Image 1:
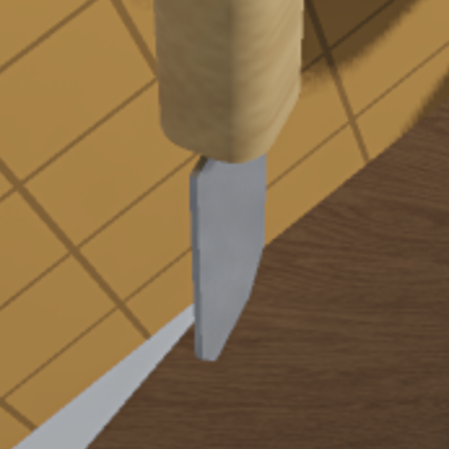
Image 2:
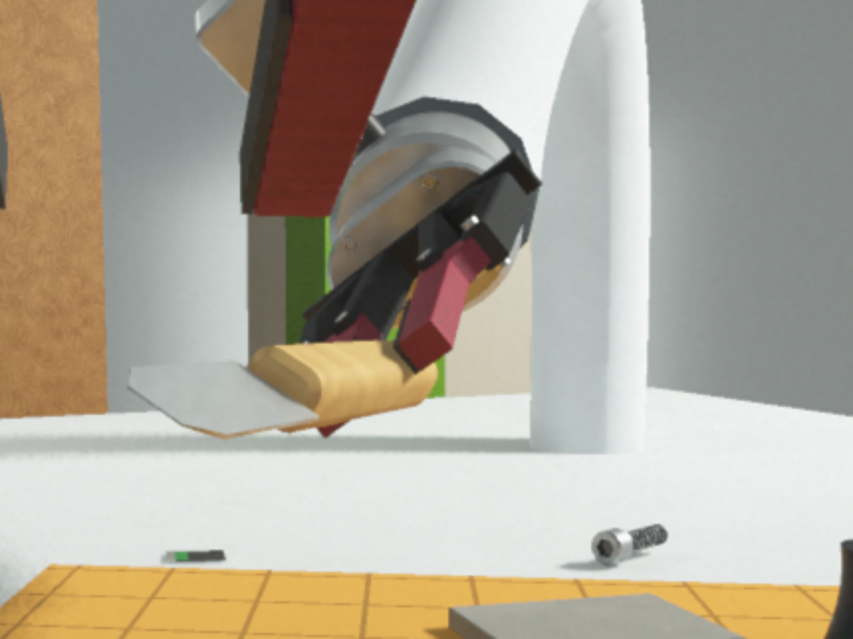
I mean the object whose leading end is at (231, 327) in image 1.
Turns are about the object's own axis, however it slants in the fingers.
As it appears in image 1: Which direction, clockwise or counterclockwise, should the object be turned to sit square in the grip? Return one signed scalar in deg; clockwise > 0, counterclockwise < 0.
-24
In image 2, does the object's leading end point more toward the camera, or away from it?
Toward
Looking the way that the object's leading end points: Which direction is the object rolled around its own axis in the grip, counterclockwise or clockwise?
Clockwise
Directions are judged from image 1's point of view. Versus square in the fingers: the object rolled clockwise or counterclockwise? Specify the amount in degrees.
Clockwise, 24 degrees
